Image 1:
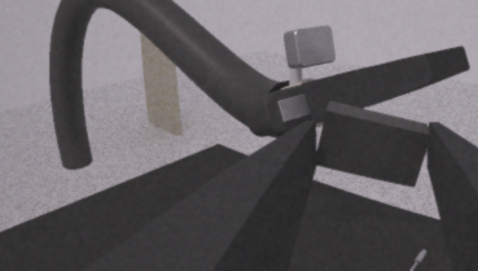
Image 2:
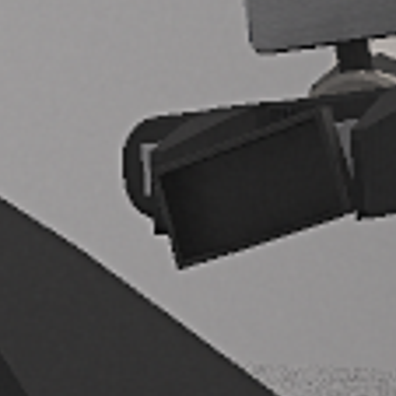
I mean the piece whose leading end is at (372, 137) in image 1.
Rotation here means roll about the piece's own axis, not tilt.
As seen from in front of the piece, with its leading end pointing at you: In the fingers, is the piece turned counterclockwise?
yes

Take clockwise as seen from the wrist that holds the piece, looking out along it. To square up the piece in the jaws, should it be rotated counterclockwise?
yes
